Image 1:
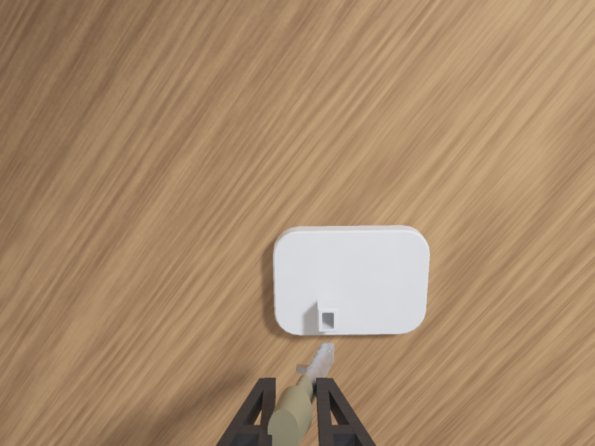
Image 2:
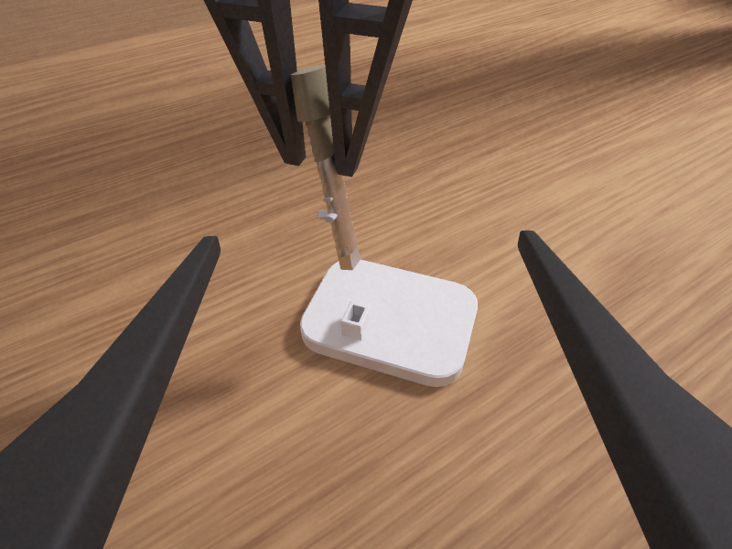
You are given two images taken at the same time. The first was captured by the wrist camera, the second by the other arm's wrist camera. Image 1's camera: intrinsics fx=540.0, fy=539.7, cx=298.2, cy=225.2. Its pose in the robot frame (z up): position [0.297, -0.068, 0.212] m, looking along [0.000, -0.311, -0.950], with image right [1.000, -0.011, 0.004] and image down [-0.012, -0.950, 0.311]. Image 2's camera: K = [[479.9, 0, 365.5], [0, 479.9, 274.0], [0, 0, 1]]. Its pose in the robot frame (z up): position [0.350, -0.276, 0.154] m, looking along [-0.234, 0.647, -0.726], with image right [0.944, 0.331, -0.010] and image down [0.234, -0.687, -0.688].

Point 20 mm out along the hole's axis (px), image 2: [354, 276]
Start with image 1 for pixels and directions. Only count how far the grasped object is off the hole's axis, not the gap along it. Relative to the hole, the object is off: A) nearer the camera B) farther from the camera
A
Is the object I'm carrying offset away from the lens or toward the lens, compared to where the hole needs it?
It's offset toward the lens.
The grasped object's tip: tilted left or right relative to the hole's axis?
Right
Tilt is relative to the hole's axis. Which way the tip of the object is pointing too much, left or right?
It points too much to the right.
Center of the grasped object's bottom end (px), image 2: [350, 264]
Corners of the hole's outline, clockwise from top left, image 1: [321, 312], [334, 312], [333, 329], [321, 329]
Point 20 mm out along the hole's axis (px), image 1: [330, 346]
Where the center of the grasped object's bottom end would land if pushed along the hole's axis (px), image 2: [352, 311]
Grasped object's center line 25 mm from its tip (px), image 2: [335, 194]
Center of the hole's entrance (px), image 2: [355, 313]
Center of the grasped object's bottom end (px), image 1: [328, 351]
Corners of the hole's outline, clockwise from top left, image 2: [352, 304], [365, 307], [358, 322], [345, 319]
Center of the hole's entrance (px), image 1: [327, 320]
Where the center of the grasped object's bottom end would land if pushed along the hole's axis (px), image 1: [324, 319]
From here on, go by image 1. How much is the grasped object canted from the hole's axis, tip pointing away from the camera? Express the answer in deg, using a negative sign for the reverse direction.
13
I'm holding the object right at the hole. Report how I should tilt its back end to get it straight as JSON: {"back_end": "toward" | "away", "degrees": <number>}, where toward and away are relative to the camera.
{"back_end": "away", "degrees": 13}
